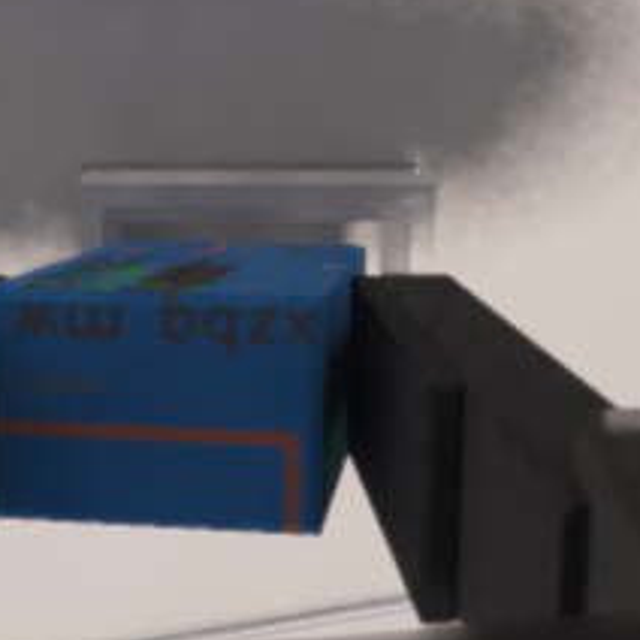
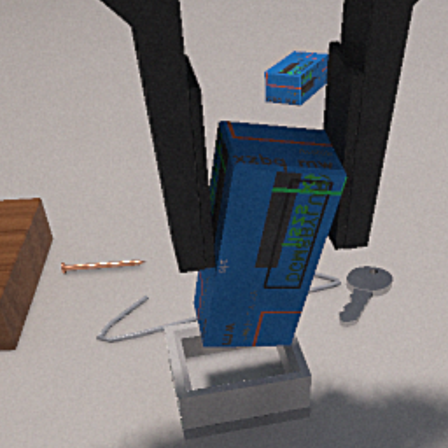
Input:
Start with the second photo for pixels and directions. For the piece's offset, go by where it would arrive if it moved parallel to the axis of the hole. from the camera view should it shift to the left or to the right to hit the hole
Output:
to the left
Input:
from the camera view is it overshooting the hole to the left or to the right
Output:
to the right
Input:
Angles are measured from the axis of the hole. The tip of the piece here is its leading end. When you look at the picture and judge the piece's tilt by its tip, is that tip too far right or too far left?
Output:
The tip is too far left.
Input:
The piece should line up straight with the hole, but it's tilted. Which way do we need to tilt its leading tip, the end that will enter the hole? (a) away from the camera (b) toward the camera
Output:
b
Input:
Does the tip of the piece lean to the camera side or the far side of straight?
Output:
It leans to the far side, by 3°.
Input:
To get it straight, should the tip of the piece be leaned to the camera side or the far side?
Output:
Lean it 3° to the camera side.
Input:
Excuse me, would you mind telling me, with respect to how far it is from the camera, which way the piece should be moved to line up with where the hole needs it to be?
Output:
Farther from the camera
